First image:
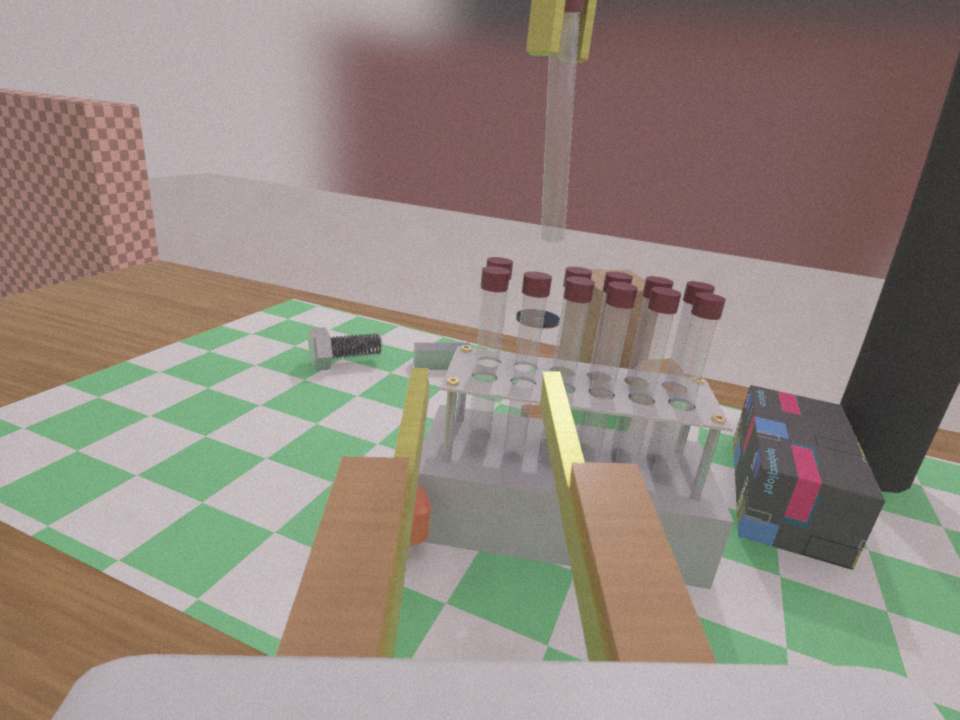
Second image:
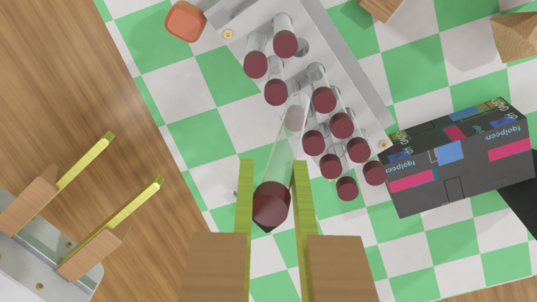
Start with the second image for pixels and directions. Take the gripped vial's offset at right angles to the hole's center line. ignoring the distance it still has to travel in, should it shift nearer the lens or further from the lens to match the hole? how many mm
nearer the lens, 7.1 mm
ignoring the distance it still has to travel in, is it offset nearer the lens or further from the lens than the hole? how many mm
further from the lens, 7.1 mm
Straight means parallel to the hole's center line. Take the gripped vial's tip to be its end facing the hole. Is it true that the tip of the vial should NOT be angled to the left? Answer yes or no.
no
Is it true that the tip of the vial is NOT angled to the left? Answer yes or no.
yes
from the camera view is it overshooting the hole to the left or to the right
to the left
